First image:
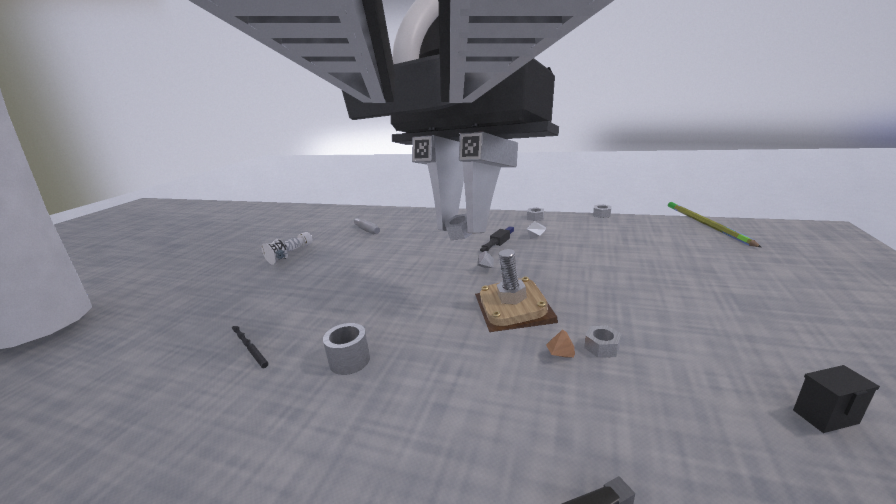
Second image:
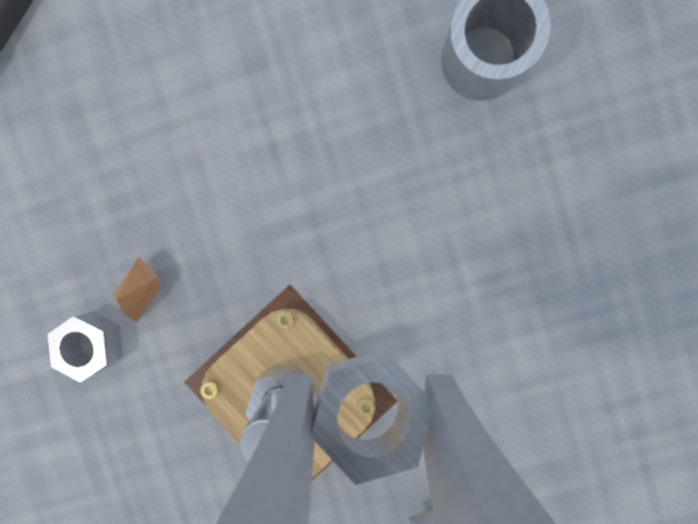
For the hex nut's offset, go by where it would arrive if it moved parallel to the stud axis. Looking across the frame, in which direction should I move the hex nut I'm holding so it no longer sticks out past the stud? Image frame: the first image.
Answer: To the right.
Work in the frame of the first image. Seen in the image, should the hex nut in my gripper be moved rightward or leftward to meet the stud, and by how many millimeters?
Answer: Rightward, 28.6 mm
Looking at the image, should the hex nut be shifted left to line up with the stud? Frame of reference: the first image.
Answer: No
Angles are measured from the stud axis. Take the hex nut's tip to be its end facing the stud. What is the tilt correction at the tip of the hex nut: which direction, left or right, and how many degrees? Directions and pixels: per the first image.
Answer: Left, 8°
